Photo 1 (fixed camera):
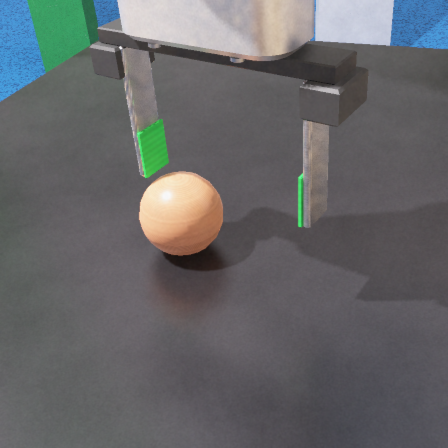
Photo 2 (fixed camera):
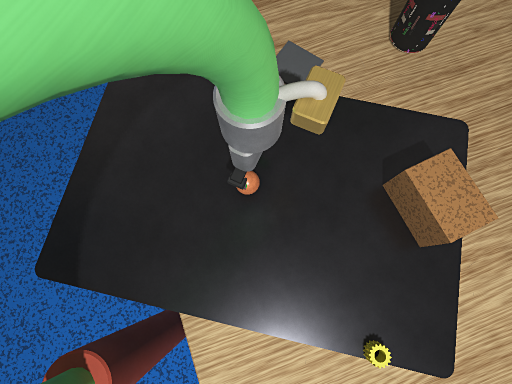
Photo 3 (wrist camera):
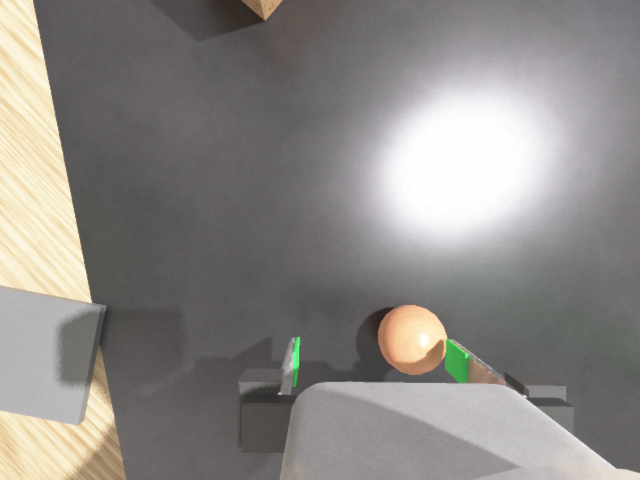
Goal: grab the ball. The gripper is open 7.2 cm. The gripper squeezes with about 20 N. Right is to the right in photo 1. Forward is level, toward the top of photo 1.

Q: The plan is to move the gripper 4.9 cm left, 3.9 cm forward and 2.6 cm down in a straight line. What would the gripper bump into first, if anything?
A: The ball
